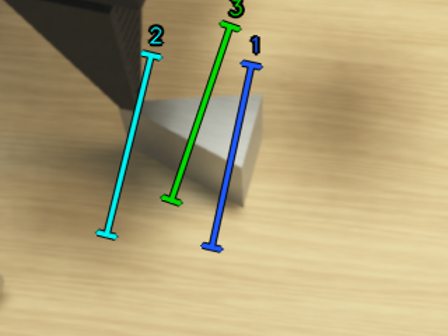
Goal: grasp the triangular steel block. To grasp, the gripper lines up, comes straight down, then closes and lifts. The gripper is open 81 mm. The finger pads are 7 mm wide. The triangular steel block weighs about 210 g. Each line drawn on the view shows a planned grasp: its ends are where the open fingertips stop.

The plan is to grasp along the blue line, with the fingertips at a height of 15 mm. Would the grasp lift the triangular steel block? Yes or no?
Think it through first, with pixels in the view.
Open fingertips: [211, 247] and [251, 65]
Way in: clear.
The fingers overlap it by 18 mm from their tips.
Width at the pads: 29 mm
Once gripped, the pads press on it about 15° from head-on.
Weight: about 210 g
Center of mass: [209, 143], 9 mm horizontally from the middle of where it's gripped
The pads can hold that.
Answer: Yes
